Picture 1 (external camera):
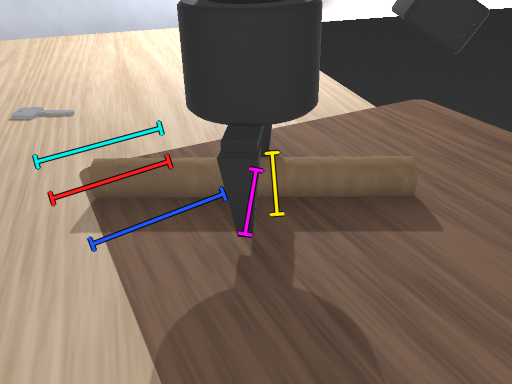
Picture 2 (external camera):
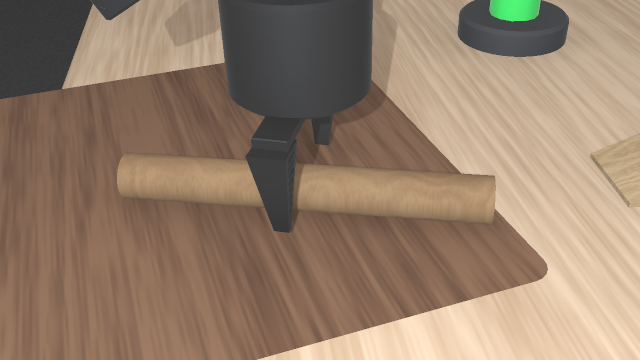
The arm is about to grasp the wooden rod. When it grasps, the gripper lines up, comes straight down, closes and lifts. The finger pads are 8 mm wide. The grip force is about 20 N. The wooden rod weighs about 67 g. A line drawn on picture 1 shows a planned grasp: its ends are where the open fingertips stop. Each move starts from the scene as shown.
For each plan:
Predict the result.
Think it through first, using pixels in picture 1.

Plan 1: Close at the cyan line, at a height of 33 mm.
Open fingertips: [36, 161] and [160, 128]
Way in: clear.
Between the pads: nothing. They close 7 mm short of it.
Answer: The fingers miss it, and close on air.

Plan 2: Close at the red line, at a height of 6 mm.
Open fingertips: [51, 198] and [168, 161]
Way in: clear.
The fingers overlap it by 20 mm from their tips.
They meet a corner or a slope.
That's too steep for friction to hold.
Answer: It slips out as the fingers close.

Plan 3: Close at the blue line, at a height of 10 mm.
Open fingertips: [92, 244] and [223, 193]
Way in: a finger hits the wooden rod at [224, 173].
Answer: A finger hits the wooden rod on the way in.
